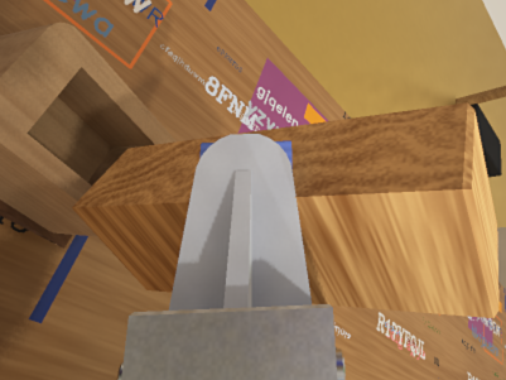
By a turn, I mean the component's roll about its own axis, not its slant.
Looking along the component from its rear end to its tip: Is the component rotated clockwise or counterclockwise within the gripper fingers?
Clockwise
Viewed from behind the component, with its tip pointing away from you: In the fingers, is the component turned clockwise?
Yes
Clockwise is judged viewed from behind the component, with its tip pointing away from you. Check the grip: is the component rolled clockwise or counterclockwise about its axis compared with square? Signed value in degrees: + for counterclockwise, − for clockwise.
-27.9
